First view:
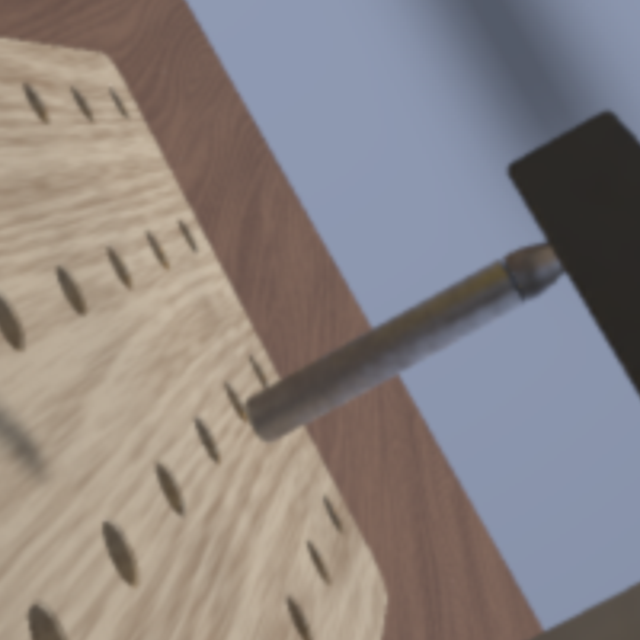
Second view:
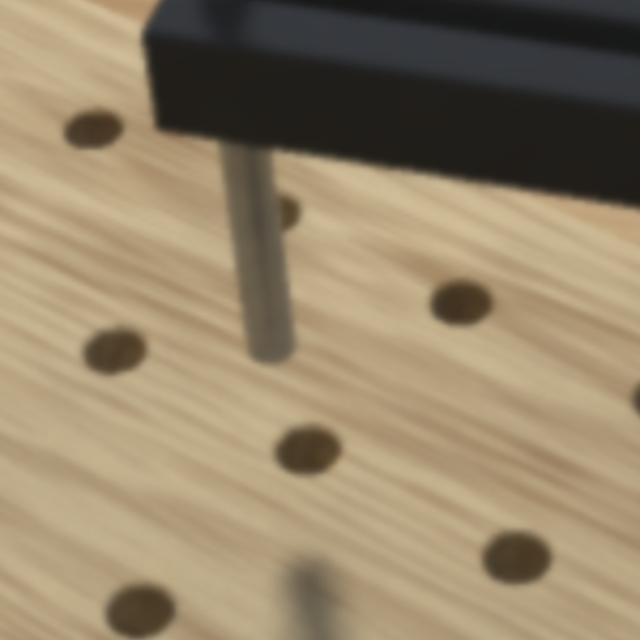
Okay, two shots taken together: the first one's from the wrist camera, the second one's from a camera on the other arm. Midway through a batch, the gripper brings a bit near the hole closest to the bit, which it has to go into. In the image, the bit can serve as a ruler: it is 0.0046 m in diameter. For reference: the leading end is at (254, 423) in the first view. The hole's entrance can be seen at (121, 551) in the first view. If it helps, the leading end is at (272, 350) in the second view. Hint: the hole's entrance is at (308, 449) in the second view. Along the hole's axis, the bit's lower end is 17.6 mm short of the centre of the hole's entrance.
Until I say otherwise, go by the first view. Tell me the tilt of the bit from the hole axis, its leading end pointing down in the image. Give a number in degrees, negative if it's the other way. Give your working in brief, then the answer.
Leading end at (254, 423)
30 mm back along its center line: (537, 267)
If it were straight, that would be at (541, 273)
The difference has a component of 7.1 px up in the image
At about 11.54 px/mm, that's 7.1 / 11.54 = 0.6 mm
Its rear end leans asin(0.6 / 30) = 1° that way, so its leading end points down in the image
=> 1
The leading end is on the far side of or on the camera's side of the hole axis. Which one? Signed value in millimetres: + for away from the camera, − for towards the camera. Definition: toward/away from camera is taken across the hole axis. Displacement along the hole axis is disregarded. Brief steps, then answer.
The first view: leading end at (254, 423), hole at (121, 551)
The second view: leading end at (272, 350), hole at (308, 449)
Let g be the gap along the axis, d the offset away from the first view's camera, and s the offset downward in the first view
s ≈ -4.7 mm
In the first view it looks 15.9 mm out along the axis: 0.95 g + 0.32 d + 0.01 s = 15.9
In the second view it looks -2.2 mm across the axis (right is positive): -0.63 d + 0.78 s = -2.2
Solving: g = 17.6 mm, d = -2.3 mm
=> -2.3
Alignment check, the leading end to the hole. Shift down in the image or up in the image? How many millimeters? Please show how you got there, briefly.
Leading end at (254, 423), hole at (121, 551)
Gap along the axis ≈ 17.6 mm
Pushed straight in, it lands at (93, 507)
Its miss has a component of 52.3 px up in the image
Scale that way ≈ 11.14 px/mm
Offset = 52.3 / 11.14 = 4.7 mm
=> 4.7 mm down
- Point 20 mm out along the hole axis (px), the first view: (304, 456)
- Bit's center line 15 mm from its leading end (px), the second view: (255, 227)
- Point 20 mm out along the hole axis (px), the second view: (290, 292)
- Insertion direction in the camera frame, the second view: [0.07, 0.80, 0.60]
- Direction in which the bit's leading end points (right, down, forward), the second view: [0.08, 0.79, 0.61]
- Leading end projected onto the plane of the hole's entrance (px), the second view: (288, 488)
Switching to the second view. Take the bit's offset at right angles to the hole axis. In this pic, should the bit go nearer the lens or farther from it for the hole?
Farther
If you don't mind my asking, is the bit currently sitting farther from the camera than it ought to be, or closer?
closer
